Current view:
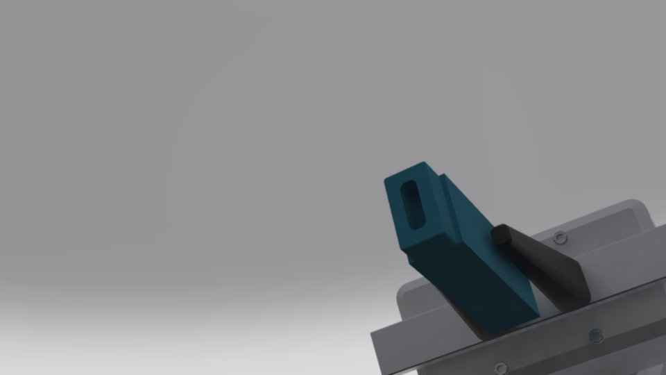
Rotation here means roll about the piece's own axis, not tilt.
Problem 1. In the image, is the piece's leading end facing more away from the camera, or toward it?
Toward
